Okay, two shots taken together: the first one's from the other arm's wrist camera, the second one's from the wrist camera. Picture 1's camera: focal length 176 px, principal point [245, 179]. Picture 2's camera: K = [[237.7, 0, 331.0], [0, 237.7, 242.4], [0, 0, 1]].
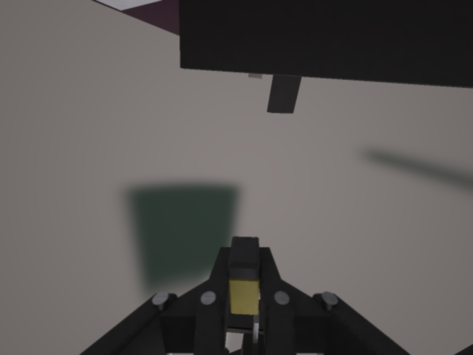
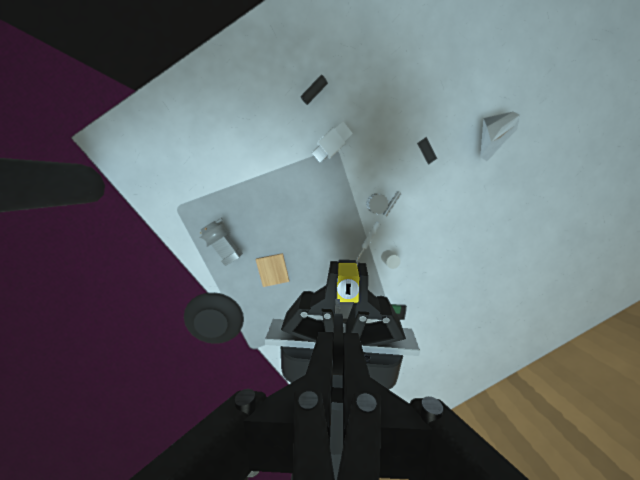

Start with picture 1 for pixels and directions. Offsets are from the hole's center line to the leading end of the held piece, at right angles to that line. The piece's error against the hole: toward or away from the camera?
Away
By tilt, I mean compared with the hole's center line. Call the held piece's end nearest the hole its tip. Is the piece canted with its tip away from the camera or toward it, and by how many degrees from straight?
Tip away from the camera, 2°
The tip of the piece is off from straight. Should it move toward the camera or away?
toward
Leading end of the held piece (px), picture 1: [256, 312]
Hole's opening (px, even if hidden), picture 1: [245, 295]
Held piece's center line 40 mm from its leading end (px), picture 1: [254, 352]
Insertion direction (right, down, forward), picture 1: [-0.01, -0.90, -0.43]
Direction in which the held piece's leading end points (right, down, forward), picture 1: [0.01, -0.92, -0.39]
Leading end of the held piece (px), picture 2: [337, 300]
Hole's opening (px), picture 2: [348, 289]
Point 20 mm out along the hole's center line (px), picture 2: [349, 306]
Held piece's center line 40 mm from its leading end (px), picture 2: [338, 358]
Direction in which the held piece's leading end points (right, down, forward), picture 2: [0.02, -0.28, 0.96]
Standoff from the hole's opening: 16.6 mm
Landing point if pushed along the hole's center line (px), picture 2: [338, 286]
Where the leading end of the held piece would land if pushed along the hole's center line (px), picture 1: [257, 293]
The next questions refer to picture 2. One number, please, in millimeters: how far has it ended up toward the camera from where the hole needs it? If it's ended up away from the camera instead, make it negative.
+1.5 mm
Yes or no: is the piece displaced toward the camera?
Yes
